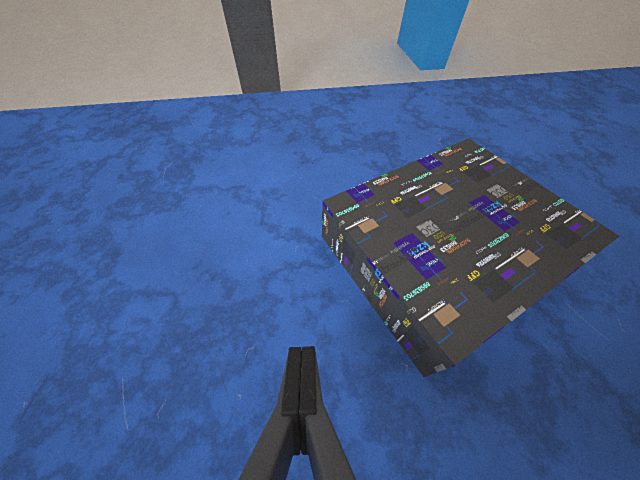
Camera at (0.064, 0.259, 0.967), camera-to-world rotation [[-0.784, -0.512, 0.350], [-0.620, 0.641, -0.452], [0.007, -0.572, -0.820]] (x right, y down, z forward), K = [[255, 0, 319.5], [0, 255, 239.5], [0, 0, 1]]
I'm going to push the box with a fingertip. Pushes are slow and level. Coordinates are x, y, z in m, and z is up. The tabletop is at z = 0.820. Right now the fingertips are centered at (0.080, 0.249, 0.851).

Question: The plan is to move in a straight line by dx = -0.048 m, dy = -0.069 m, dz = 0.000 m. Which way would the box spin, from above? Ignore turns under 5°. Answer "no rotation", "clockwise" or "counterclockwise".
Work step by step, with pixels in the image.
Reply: The push goes from (302, 363) to (475, 306).
In the image, it goes mostly right.
The center of mass is at (450, 236). Projected to the push's height, it's at (459, 223).
The push's line passes below the center of mass.
Pushing right, below the center of mass, turns it counterclockwise.
Answer: counterclockwise

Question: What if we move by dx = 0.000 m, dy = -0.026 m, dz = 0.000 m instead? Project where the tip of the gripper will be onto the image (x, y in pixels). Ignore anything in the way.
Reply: (339, 315)

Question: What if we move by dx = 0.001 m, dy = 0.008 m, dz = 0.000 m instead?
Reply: (288, 379)

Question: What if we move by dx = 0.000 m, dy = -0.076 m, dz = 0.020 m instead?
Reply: (402, 222)

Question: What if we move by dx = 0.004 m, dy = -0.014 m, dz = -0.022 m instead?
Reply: (316, 343)
